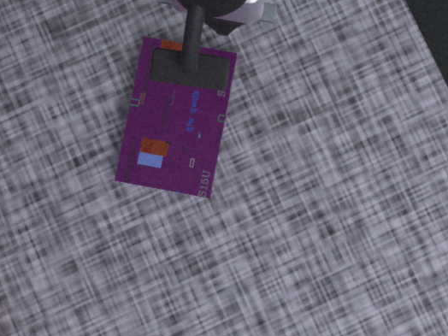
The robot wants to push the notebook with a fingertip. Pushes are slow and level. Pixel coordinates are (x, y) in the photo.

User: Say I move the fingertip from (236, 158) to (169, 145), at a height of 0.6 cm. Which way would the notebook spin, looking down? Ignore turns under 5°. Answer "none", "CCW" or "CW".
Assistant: CW
